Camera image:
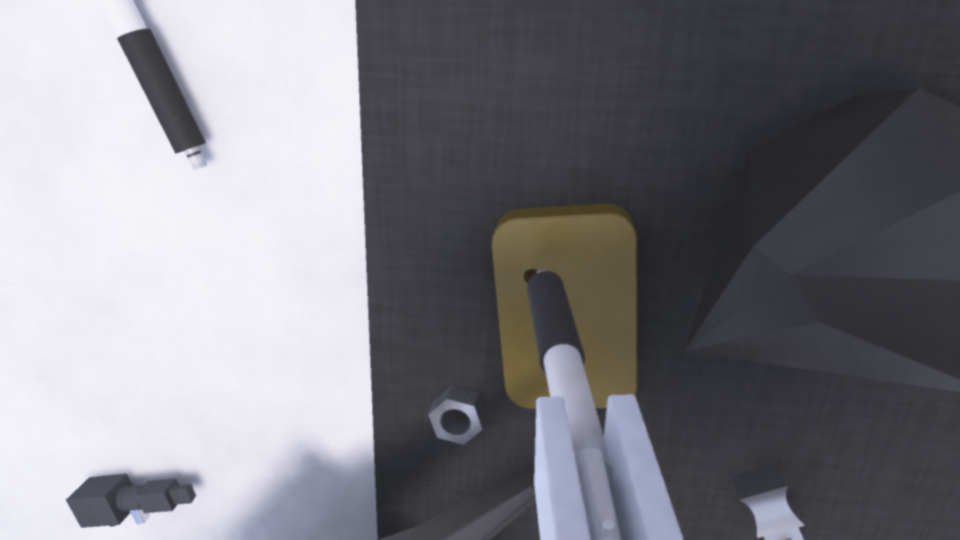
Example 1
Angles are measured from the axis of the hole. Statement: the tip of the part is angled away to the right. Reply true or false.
false

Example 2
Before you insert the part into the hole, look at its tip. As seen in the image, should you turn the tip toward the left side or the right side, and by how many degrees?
The right side, 8.0 degrees

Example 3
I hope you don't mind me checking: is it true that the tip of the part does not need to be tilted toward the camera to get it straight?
Yes

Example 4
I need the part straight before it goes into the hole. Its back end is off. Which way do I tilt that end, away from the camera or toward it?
Toward the camera.

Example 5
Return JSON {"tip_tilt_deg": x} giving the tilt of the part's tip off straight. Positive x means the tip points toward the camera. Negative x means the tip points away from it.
{"tip_tilt_deg": 1.9}

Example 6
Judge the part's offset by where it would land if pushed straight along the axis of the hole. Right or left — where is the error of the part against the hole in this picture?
Right

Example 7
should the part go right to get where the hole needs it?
no

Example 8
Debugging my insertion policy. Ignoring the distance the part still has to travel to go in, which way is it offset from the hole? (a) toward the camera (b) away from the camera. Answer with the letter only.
a

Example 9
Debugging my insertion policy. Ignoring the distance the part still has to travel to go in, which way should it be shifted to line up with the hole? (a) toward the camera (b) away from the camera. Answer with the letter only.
b
